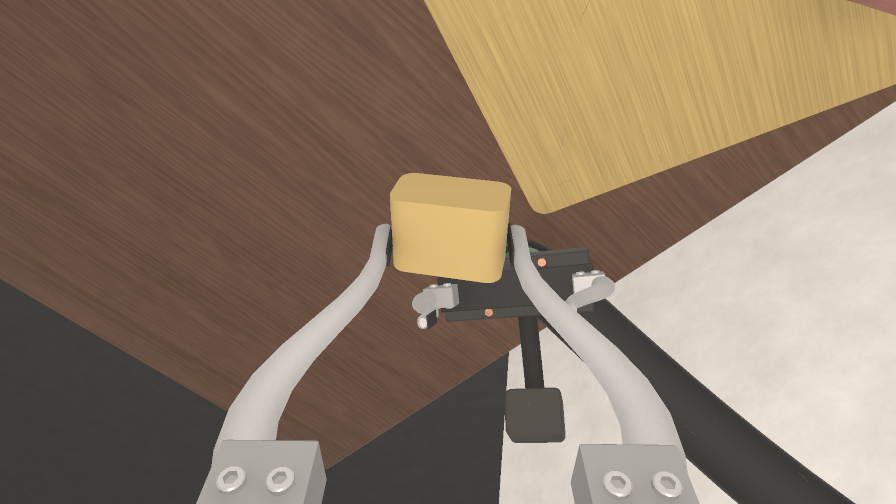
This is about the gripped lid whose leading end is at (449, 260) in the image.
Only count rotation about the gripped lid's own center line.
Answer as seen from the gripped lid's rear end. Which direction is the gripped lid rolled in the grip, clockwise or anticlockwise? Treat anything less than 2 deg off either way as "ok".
clockwise
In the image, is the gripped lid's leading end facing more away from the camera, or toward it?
away
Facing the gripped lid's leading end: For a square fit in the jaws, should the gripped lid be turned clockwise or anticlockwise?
clockwise
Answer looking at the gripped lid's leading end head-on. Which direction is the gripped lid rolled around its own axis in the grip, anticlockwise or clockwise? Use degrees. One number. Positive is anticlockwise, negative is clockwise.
+11
